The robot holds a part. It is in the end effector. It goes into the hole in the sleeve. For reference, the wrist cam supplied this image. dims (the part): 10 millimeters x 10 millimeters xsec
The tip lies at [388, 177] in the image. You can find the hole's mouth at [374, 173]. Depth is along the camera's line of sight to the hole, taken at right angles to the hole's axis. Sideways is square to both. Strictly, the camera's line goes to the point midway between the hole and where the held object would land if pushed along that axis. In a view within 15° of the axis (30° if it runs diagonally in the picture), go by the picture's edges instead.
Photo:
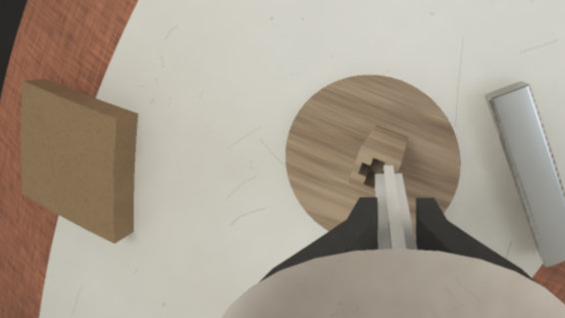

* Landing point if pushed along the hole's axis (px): [388, 177]
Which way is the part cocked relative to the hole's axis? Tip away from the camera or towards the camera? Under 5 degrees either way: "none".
none
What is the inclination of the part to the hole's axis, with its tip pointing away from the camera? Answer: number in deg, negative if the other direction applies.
-1
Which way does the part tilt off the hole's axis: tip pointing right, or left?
Left
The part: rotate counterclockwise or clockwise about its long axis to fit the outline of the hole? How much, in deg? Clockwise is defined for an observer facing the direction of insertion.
19 degrees clockwise
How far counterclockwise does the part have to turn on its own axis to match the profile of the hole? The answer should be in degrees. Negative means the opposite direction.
-19
